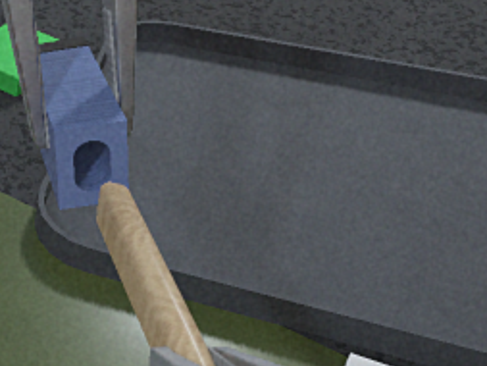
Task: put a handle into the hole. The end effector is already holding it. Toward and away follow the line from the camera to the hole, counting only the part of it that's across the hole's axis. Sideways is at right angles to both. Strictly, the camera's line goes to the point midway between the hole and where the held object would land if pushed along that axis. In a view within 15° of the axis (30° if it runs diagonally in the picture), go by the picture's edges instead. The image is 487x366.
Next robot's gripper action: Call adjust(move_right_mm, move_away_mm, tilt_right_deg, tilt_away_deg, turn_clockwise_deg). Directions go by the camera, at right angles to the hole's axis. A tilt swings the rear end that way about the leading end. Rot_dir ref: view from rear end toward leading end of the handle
adjust(-0.5, 0.0, -1, 0, -9)
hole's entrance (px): [92, 166]
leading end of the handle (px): [107, 196]
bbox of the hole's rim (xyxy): [73, 140, 111, 191]
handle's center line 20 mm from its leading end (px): [136, 257]
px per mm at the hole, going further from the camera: 4.3
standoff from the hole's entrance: 11 mm
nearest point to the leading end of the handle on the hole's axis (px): [105, 197]
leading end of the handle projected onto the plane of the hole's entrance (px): [94, 165]
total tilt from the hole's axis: 1°
